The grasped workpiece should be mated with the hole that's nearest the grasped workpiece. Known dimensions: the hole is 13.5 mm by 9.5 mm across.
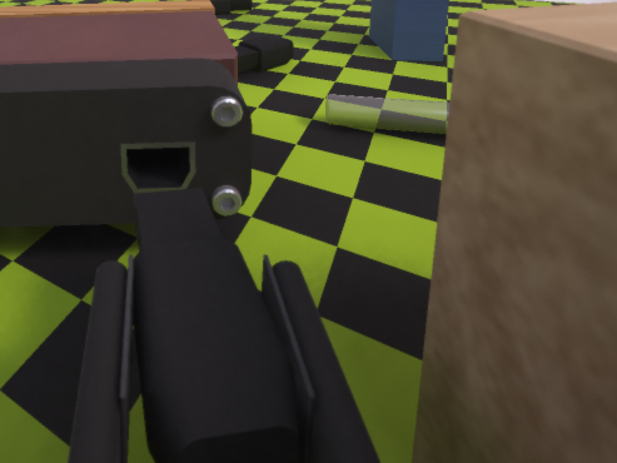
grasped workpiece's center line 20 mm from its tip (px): [191, 298]
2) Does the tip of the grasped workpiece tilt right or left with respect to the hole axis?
left
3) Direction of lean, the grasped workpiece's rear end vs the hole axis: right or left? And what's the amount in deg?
right, 8 deg
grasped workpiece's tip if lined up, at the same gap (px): [159, 205]
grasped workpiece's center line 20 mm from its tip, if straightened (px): [172, 301]
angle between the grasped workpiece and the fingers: 8 deg
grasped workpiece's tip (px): [167, 211]
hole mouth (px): [158, 168]
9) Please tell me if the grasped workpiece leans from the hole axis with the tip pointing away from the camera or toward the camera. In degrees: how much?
away, 1 deg
